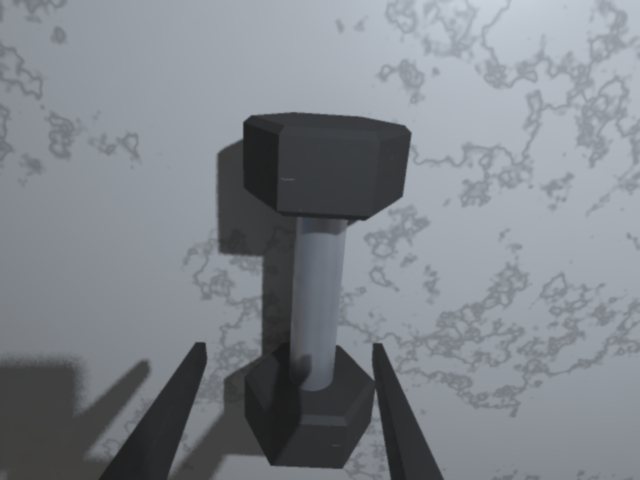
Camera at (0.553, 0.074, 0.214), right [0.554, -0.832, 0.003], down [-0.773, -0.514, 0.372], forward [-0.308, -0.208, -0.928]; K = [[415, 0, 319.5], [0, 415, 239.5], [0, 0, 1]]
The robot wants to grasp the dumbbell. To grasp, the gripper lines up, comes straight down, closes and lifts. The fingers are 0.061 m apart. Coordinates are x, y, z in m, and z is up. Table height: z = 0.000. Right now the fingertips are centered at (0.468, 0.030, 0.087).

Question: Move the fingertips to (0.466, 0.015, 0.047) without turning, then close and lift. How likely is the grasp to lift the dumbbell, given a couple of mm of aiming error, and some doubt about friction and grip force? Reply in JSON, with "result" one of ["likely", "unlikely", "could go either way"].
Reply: {"result": "unlikely"}

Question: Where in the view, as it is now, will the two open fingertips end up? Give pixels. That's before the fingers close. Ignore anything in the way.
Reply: (255, 315) and (386, 316)

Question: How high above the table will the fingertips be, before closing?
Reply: 0.047 m

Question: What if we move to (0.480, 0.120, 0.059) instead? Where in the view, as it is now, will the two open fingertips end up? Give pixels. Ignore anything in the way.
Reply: (29, 172) and (192, 174)

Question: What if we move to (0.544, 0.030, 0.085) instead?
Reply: (320, 180) and (513, 182)
